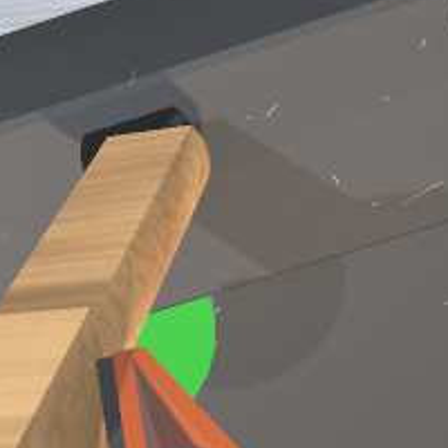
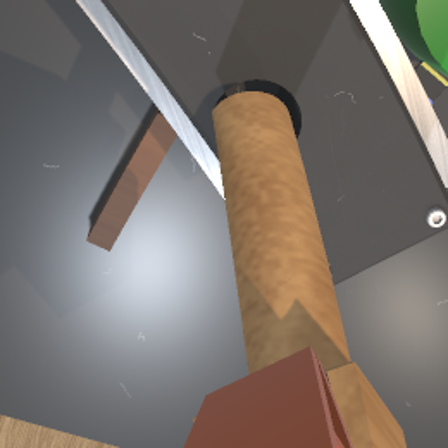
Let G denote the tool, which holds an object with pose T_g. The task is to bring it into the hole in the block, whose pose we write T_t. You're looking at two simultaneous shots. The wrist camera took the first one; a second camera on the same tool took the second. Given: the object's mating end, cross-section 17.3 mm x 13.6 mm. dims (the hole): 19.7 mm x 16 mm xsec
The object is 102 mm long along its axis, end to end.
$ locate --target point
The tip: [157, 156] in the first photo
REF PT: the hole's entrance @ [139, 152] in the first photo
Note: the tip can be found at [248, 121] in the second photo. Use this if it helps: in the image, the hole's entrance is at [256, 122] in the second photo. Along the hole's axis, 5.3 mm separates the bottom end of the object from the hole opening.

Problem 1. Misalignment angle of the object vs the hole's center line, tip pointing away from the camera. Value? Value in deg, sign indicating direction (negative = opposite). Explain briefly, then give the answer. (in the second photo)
If it were straight, the object would be seen about 18° from end-on
It's seen about 38° from end-on
Its back end leans 38 - 18 = 20° away from the camera, so its tip points toward the camera
Answer: -20
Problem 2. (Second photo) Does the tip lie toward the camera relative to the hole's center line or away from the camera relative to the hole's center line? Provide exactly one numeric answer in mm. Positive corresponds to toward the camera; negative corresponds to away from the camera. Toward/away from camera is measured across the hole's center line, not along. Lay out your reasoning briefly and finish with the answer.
The second photo: tip at [248, 121], hole at [256, 122]
The first photo: tip at [157, 156], hole at [139, 152]
Let g be the gap along the axis, d the offset away from the second photo's camera, and s the offset to the right in the second photo
s ≈ -1.6 mm
In the second photo it looks -0.6 mm out along the axis: 0.31 g + 0.95 d + 0.02 s = -0.6
In the first photo it looks 1.4 mm out along the axis: 0.46 g - 0.18 d + 0.87 s = 1.4
Solving: g = 5.2 mm, d = -2.3 mm
Answer: 2.3
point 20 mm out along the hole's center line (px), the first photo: [155, 211]
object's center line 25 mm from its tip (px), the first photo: [120, 226]
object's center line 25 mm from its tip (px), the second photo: [264, 201]
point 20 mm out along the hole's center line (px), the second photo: [266, 152]
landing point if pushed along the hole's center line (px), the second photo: [246, 114]
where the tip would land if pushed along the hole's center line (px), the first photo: [153, 142]
